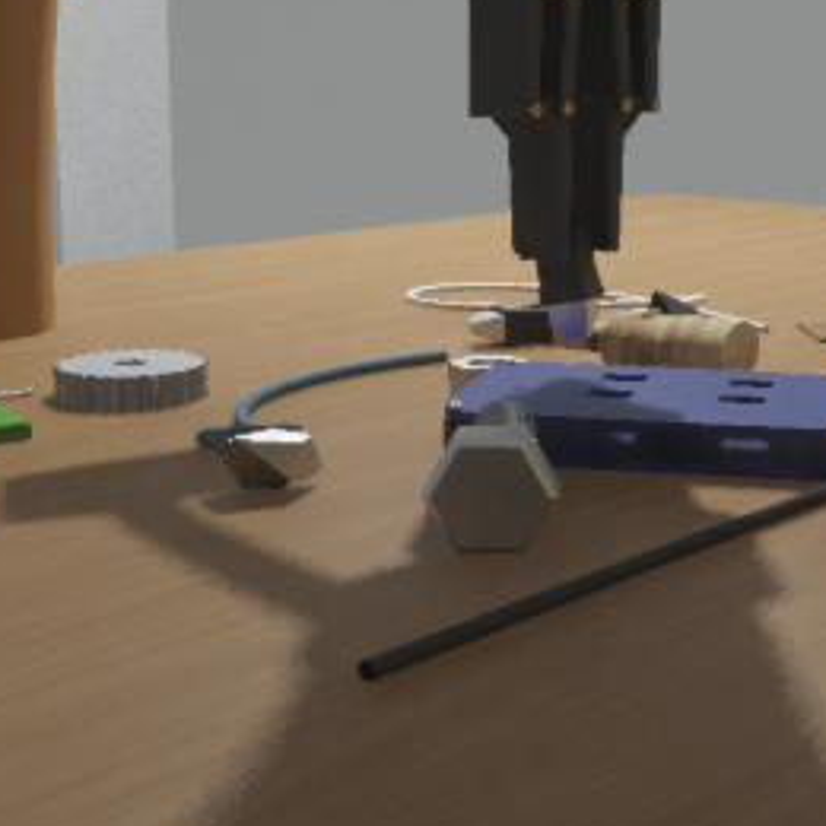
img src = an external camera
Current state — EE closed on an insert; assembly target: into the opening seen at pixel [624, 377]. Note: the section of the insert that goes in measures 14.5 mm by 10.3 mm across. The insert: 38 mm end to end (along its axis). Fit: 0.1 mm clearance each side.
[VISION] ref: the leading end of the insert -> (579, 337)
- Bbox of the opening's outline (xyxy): [600, 373, 647, 381]
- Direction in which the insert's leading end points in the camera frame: [0.18, 0.98, 0.12]
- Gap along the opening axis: 13 mm
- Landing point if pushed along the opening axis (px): (579, 375)

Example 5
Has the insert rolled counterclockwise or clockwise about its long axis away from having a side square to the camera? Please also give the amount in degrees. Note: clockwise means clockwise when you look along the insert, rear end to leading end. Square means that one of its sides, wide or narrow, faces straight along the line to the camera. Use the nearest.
Can't tell exactly from this view: somewhere between 34° clockwise and 2° counterclockwise. I'd look again from closer, or from another side.

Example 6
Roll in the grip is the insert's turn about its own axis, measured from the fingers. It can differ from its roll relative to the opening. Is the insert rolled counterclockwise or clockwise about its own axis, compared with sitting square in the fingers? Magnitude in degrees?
Unclear from this view: somewhere between 15° counterclockwise and 51° counterclockwise. A closer look or another angle would help.

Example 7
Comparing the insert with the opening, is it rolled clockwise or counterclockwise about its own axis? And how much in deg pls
Unclear from this view: somewhere between 31° clockwise and 4° counterclockwise. A closer look or another angle would help.

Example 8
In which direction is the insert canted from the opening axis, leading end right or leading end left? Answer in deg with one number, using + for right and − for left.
11

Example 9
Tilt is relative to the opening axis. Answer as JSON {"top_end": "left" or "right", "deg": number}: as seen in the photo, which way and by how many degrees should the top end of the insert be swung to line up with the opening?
{"top_end": "right", "deg": 11}

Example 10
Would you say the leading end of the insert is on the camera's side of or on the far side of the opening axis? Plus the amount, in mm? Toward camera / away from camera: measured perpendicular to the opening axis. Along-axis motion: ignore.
Hard to tell from this view: somewhere between 1 mm to the camera's side and 23 mm to the far side. I'd look again from closer, or from another side.
